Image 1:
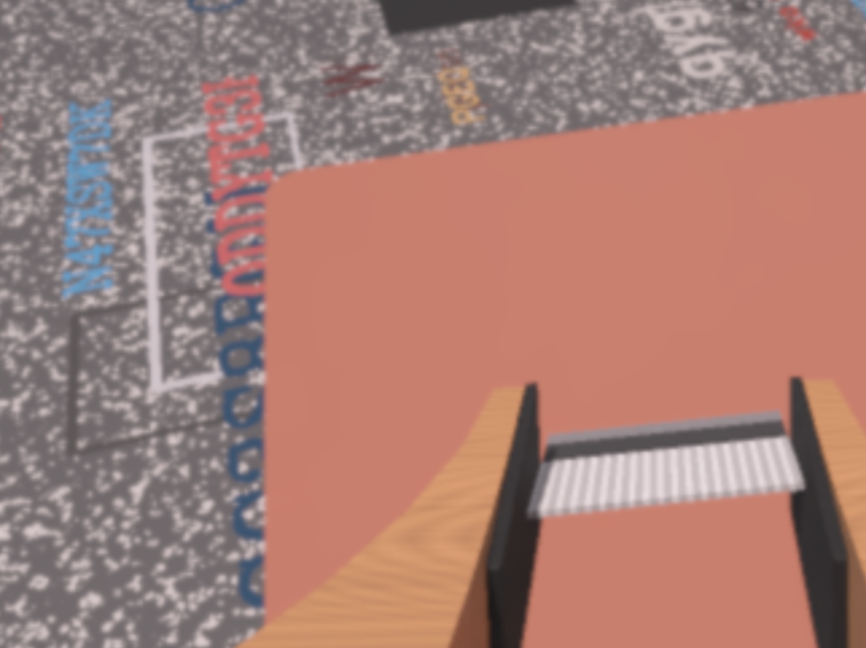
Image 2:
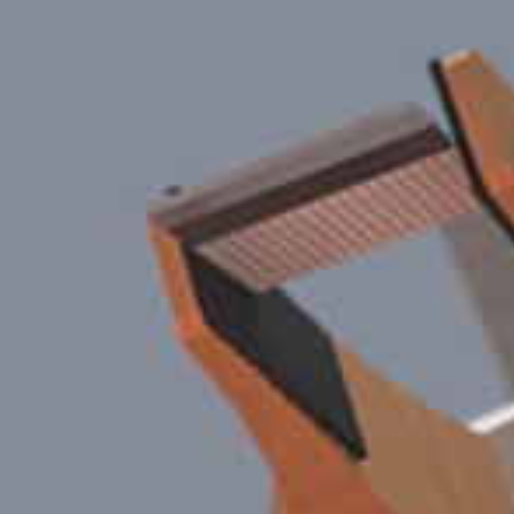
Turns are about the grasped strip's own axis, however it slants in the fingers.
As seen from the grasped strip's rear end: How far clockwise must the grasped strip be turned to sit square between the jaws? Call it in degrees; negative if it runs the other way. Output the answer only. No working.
5
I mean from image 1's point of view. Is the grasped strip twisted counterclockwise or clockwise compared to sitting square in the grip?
counterclockwise
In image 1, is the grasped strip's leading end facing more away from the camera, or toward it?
away
